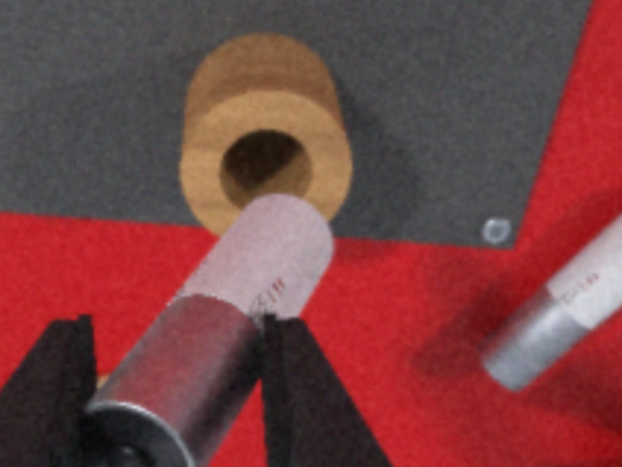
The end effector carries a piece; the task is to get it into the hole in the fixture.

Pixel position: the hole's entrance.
(265, 173)
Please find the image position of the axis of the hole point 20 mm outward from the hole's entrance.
(270, 230)
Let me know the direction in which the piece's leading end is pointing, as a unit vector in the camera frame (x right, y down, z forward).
[0.38, -0.56, 0.73]
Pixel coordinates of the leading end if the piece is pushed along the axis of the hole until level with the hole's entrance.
(275, 141)
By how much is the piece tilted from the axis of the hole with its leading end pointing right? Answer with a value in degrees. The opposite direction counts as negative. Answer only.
21
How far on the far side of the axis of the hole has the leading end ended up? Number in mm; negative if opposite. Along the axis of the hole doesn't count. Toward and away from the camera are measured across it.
-5.7
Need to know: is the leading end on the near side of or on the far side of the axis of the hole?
near side
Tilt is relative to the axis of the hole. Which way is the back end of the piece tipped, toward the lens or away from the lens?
Toward the lens
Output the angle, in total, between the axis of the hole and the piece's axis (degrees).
21
